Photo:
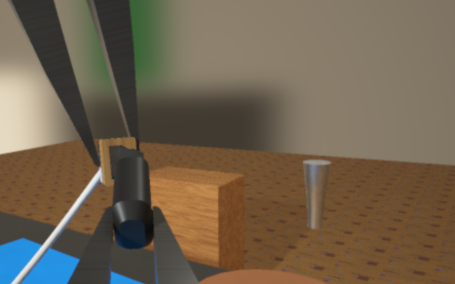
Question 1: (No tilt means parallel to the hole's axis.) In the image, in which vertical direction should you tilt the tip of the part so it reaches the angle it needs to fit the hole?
Down
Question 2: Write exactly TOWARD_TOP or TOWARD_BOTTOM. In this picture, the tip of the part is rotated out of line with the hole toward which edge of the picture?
TOWARD_TOP
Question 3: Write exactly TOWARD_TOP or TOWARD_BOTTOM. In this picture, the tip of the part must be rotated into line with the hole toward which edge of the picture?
TOWARD_BOTTOM
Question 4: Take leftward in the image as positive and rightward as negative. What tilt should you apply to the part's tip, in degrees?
9.7°
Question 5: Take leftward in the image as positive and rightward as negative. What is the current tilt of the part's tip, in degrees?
-9.7°
